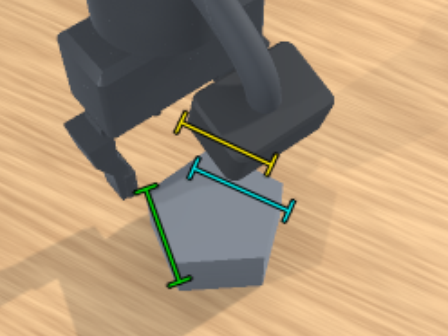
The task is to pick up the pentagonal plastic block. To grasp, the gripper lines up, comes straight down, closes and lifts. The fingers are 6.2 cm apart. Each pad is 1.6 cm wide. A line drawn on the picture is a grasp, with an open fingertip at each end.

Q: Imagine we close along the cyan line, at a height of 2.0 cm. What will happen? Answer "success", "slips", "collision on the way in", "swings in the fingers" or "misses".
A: success
